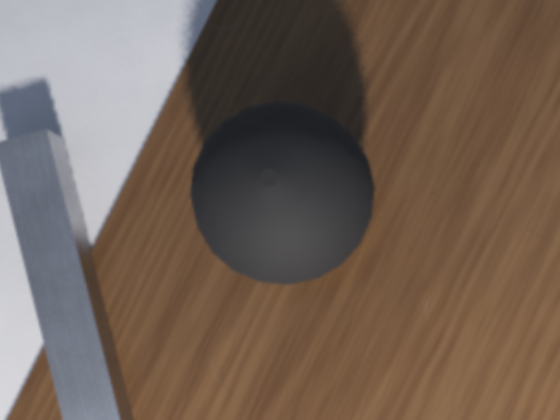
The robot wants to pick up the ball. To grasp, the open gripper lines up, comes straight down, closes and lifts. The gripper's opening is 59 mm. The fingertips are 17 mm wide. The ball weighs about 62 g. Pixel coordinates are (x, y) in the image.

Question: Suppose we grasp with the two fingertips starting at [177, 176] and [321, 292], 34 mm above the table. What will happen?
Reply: It's held firmly, and lifts cleanly.
